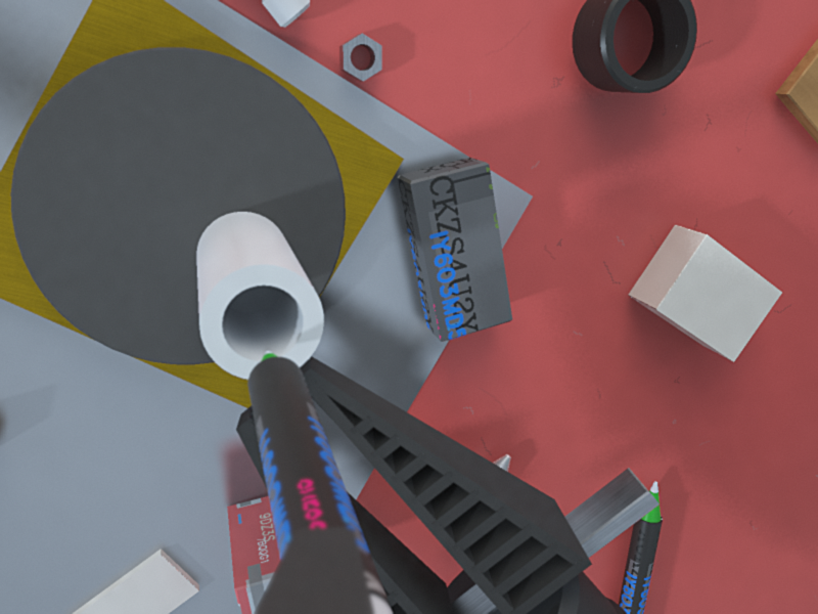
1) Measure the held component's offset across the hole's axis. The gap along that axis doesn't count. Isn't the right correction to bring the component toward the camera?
Yes
